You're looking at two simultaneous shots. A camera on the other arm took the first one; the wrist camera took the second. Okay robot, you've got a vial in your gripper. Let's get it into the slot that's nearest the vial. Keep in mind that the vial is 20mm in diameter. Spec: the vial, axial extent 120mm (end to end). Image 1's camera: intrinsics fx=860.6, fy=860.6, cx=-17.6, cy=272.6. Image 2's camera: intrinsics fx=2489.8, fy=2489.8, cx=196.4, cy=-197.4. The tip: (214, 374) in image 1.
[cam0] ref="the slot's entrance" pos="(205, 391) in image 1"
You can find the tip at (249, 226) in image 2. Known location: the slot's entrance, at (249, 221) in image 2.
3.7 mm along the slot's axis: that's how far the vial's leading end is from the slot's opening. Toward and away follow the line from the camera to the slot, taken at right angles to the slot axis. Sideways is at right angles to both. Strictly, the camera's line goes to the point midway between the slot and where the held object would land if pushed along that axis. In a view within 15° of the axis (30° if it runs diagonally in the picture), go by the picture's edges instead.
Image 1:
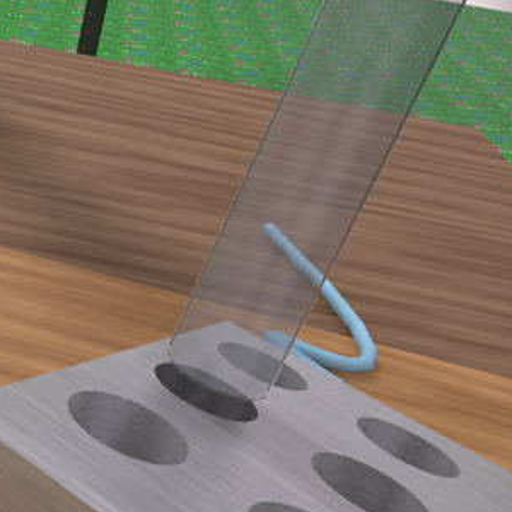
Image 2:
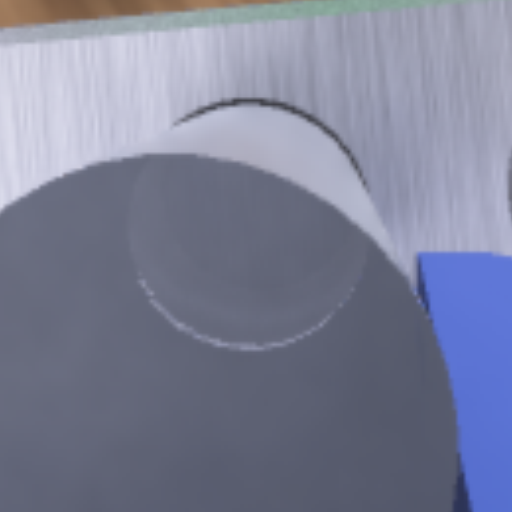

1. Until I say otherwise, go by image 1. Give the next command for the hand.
It's lined up and straight, so guide it straight in.
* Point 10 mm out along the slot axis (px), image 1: (227, 345)
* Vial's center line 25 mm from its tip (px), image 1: (271, 254)
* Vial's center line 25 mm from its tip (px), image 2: (241, 247)
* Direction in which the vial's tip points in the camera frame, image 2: [0.04, 0.11, 0.99]
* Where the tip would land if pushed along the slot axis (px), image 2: (250, 223)
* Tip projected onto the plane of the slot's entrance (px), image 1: (206, 391)
